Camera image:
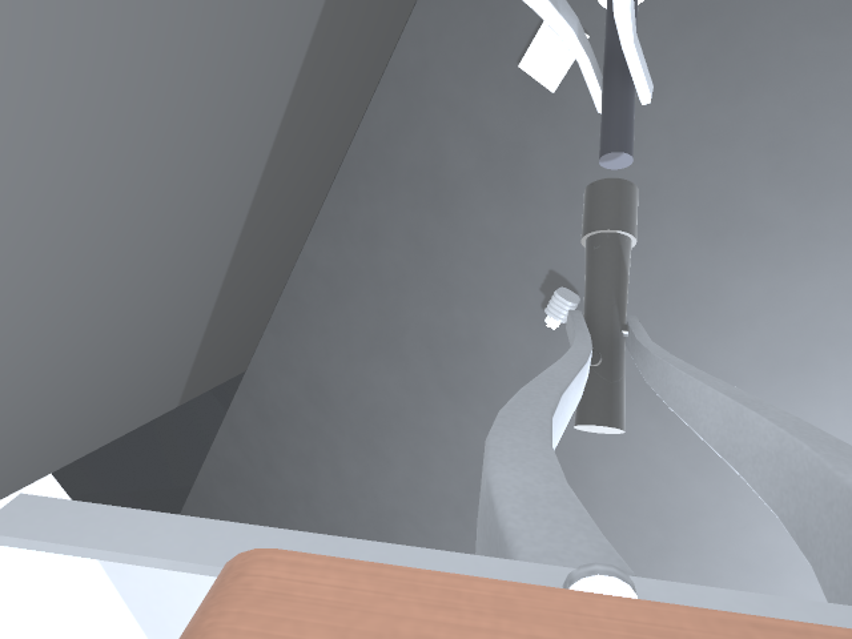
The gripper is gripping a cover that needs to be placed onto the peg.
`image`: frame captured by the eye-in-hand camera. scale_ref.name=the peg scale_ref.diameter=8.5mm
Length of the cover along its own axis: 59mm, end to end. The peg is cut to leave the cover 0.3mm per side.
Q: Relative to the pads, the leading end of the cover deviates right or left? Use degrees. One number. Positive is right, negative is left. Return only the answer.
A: 1
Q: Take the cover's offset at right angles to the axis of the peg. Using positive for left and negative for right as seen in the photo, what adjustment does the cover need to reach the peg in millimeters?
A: -0.9 mm
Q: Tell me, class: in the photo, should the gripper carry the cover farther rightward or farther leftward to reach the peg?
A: It should carry it farther rightward.
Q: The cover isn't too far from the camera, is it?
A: No, it isn't.
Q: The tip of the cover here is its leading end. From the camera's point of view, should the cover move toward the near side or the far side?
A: Toward the far side.
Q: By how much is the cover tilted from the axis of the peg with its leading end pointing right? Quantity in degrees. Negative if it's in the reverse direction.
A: 0
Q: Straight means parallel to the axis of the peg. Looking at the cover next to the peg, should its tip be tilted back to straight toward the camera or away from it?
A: Its tip should be tilted back toward the camera.
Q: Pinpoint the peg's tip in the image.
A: (615, 161)
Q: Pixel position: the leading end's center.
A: (611, 190)
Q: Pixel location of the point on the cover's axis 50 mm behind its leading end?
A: (600, 390)
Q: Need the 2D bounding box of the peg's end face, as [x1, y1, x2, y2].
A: [598, 152, 633, 169]
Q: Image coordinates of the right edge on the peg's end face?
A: (633, 160)
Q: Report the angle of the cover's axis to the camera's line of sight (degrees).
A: 60°
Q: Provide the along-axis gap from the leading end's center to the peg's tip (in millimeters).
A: 11.4 mm
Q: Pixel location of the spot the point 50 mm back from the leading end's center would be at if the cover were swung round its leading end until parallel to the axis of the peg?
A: (602, 392)
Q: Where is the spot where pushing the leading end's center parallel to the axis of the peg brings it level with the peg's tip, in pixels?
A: (612, 149)
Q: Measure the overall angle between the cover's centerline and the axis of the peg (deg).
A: 2°
